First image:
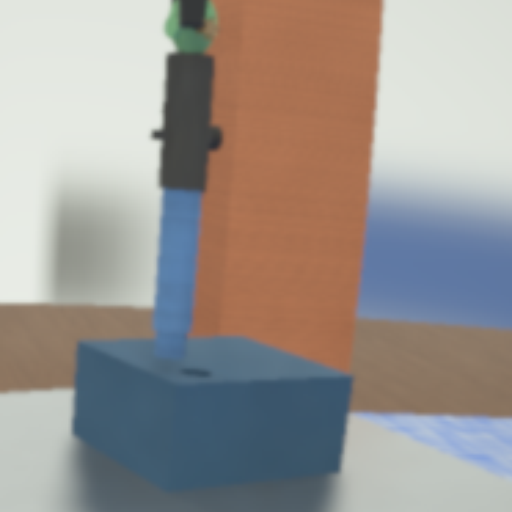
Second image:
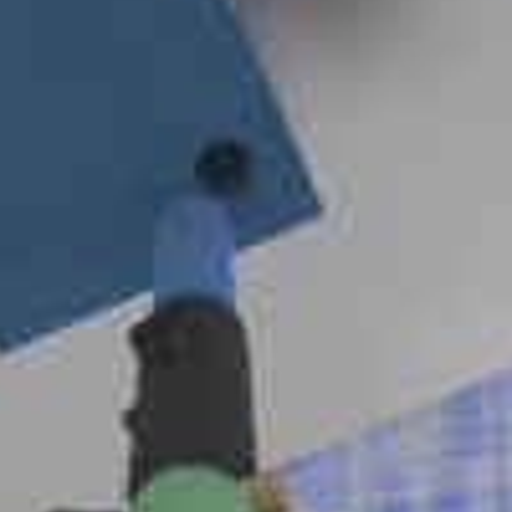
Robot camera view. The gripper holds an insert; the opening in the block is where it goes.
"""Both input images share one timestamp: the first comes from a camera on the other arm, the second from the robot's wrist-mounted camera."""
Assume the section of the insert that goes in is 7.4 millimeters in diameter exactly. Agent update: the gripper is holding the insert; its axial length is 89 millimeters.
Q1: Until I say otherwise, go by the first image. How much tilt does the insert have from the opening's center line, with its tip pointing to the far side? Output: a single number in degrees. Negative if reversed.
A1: -2
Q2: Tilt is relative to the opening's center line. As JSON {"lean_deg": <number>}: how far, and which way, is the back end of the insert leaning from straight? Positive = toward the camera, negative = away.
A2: {"lean_deg": -2}
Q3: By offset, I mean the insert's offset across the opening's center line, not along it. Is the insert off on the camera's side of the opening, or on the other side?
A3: the other side
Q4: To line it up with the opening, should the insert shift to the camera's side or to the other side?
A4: the camera's side
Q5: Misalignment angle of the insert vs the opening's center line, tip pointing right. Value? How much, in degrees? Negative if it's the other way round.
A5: 0
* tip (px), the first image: (169, 356)
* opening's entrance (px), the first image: (195, 372)
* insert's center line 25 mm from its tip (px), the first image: (177, 253)
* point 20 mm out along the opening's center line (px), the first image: (203, 290)
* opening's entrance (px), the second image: (225, 169)
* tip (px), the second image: (194, 219)
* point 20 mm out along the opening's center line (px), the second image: (234, 218)
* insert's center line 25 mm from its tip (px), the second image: (194, 289)
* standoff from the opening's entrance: 2.8 mm
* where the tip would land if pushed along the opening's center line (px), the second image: (194, 212)
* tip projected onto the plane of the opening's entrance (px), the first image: (168, 367)
